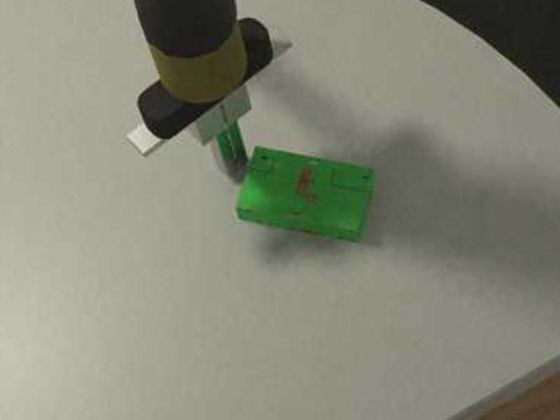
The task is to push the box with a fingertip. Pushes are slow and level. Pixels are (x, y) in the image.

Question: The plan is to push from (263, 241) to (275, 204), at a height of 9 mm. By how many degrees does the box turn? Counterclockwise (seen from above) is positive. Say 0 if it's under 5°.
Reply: -22
